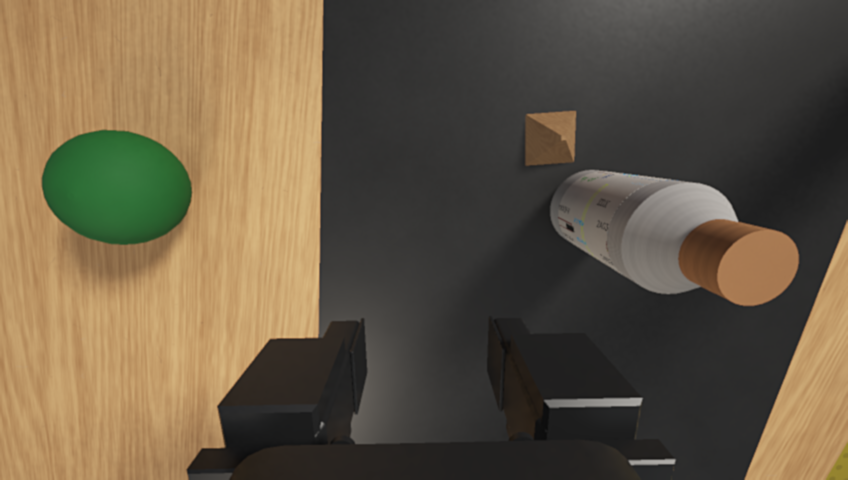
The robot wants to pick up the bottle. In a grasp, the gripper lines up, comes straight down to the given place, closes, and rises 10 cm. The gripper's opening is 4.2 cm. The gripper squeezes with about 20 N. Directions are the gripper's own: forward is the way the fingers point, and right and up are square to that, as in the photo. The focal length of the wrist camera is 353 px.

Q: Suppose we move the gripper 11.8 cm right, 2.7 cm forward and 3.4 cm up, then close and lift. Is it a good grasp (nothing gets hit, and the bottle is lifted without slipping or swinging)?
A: Yes
